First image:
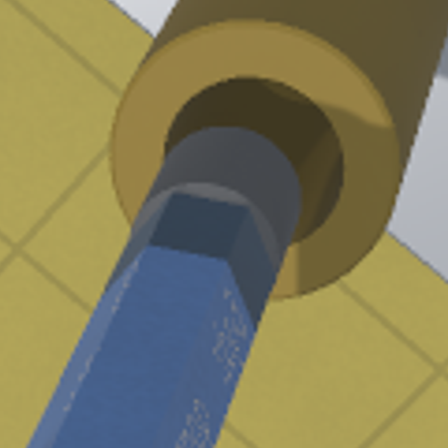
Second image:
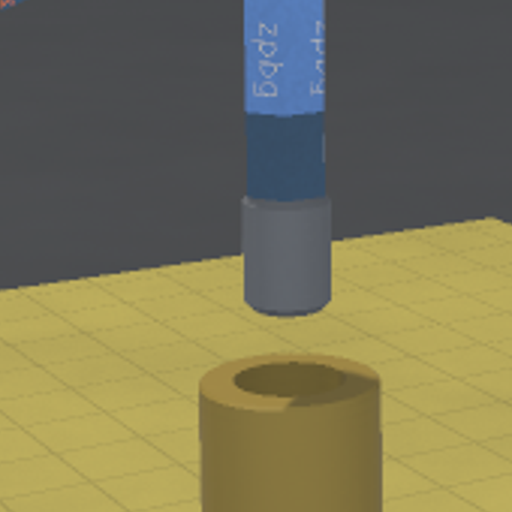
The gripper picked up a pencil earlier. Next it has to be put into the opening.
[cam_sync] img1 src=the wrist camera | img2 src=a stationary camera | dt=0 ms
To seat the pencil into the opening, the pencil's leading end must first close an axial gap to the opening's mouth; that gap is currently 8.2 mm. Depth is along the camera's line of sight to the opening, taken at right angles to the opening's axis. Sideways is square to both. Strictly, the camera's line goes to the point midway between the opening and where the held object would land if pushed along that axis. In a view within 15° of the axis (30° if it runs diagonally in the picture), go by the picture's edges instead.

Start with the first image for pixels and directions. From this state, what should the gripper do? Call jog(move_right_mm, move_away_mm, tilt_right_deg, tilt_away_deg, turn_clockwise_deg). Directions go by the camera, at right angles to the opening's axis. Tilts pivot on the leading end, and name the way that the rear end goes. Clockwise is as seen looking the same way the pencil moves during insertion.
jog(0.7, 0.7, 0, 0, 0)

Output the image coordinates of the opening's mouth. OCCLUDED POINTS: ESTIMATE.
(253,165)

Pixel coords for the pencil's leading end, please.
(230,191)

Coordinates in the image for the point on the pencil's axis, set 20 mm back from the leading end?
(185,298)

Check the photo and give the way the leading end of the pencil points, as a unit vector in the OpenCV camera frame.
[0.10, -0.45, 0.89]

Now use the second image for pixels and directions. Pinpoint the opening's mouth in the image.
(289,379)

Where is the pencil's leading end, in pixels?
(288,307)

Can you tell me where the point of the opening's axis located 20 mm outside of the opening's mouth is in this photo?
(286,208)

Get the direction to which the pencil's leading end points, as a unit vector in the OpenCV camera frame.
[0.01, 0.98, 0.17]

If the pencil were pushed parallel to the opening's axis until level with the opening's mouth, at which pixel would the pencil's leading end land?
(289,376)

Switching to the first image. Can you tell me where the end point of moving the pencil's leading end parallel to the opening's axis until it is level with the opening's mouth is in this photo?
(247,153)
